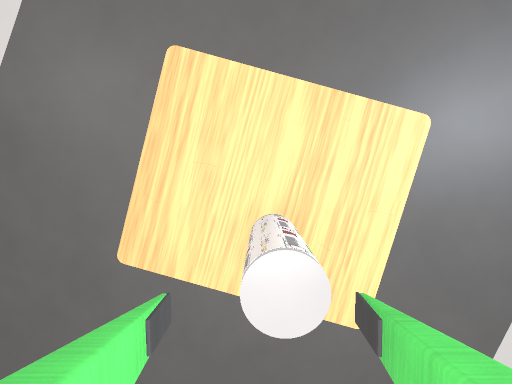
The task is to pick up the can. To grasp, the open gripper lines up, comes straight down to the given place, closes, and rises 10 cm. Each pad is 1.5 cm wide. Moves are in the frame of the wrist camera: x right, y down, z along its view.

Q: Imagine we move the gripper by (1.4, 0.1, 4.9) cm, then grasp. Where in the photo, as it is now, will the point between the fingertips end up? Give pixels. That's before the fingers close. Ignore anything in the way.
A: (280, 273)

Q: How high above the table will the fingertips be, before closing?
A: 10.4 cm

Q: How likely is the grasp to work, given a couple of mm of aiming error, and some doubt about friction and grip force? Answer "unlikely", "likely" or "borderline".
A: likely
